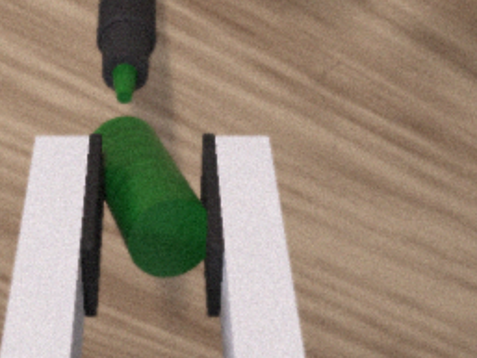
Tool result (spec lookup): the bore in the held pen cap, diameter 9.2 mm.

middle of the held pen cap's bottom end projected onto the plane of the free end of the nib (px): [124, 98]
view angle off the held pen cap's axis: 26.6°
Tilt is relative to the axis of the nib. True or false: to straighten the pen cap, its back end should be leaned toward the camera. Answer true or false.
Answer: false
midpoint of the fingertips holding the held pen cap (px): [152, 167]
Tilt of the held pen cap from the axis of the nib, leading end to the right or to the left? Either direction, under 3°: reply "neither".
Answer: left
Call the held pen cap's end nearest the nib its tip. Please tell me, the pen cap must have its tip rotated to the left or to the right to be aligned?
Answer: To the right.
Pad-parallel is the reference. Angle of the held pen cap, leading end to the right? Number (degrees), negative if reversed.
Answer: -14.0
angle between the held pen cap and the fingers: 18.7°
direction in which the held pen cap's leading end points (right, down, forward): [-0.24, -0.43, 0.87]
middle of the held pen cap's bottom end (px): [122, 149]
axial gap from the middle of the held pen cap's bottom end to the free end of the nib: 13 mm
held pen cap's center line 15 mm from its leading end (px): [145, 191]
